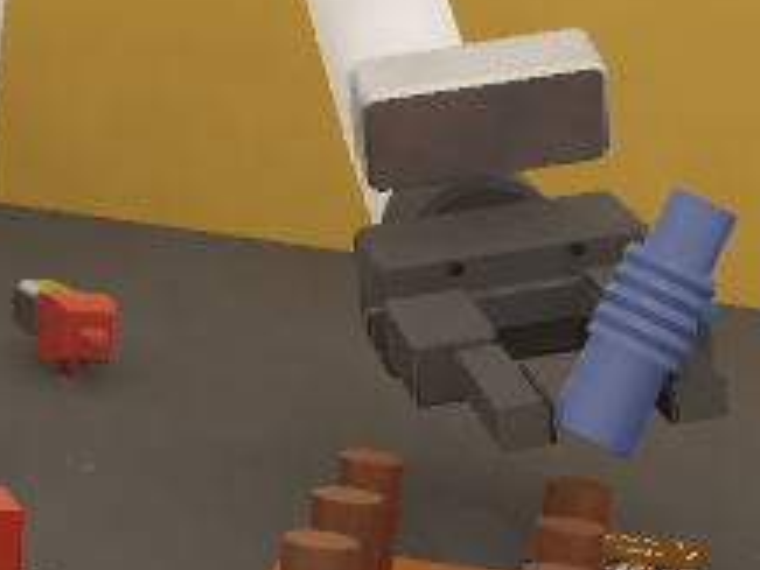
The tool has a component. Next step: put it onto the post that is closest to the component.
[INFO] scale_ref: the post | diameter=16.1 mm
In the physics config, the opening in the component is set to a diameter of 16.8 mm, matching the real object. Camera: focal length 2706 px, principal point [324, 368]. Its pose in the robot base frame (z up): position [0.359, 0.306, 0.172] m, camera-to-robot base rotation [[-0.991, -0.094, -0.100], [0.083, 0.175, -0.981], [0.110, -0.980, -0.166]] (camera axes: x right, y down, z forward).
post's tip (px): [579, 484]
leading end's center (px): [587, 439]
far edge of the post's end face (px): [580, 478]
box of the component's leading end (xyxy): [547, 419, 628, 459]
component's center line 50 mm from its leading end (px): [679, 252]
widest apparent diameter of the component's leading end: 91 px
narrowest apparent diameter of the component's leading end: 2 px
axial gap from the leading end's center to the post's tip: 12 mm
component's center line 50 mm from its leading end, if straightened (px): [614, 234]
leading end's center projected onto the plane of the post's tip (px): [581, 486]

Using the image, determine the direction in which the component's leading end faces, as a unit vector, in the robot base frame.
[0.34, 0.08, -0.94]

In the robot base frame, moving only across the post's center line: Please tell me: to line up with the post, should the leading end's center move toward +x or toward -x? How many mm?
0 mm

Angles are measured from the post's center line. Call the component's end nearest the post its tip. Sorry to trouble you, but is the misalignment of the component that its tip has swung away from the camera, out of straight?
No

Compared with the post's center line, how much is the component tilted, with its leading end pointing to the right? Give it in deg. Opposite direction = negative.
-19

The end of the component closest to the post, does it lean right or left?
It leans left.

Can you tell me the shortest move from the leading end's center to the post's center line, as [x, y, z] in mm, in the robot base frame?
[0.2, -2.5, 0.0]

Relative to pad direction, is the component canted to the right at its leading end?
no

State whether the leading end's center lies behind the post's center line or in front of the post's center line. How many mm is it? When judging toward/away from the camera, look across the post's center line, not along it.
Can't tell exactly from this view: somewhere between 8 mm in front and 11 mm behind. A closer look or another angle would help.
